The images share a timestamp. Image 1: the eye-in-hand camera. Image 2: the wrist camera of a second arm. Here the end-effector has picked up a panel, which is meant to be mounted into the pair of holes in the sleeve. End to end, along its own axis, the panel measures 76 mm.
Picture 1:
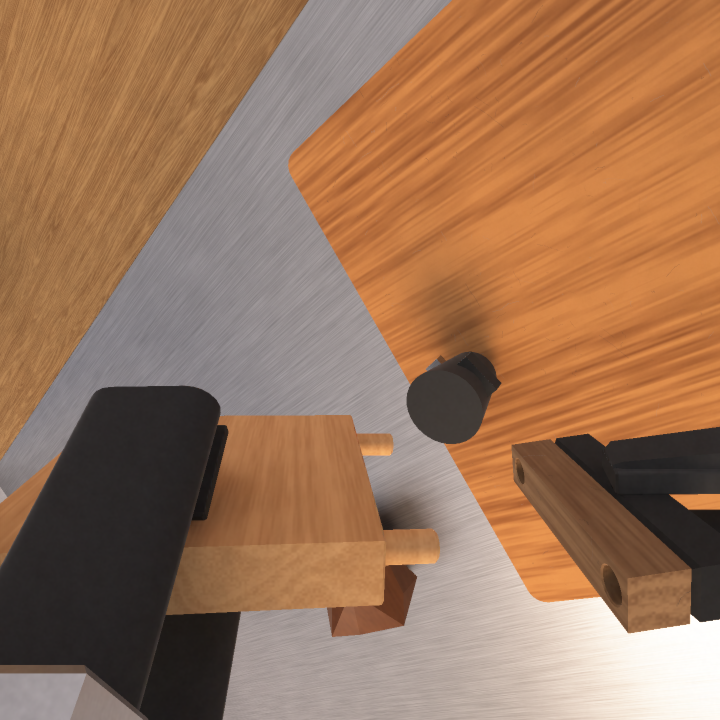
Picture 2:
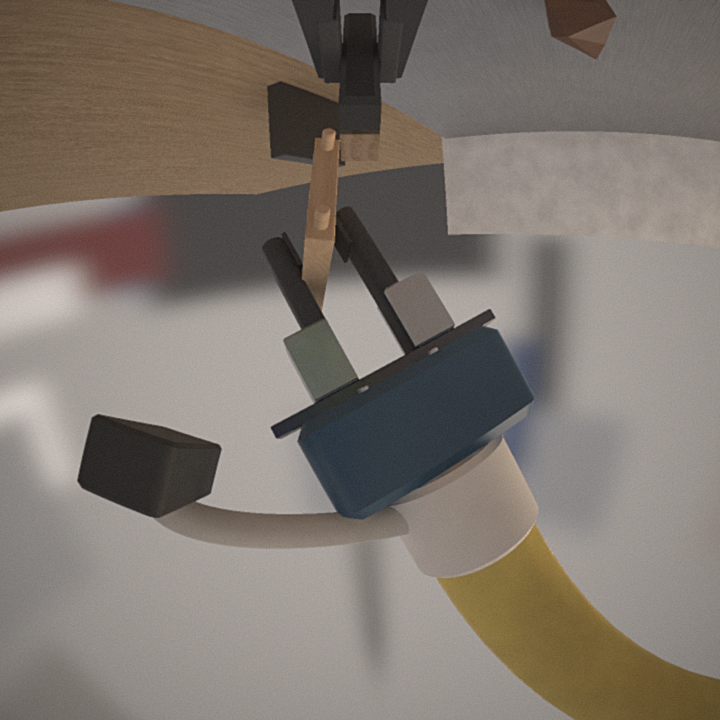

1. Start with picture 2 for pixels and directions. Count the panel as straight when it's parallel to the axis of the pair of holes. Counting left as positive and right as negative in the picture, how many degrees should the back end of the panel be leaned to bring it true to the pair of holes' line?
-9°

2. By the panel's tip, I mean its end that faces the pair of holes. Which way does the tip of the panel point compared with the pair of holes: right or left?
Right

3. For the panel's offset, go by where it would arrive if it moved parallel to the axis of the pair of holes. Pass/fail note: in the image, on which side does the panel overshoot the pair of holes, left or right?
Left

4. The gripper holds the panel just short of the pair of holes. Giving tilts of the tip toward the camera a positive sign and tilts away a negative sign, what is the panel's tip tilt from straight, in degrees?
-3°
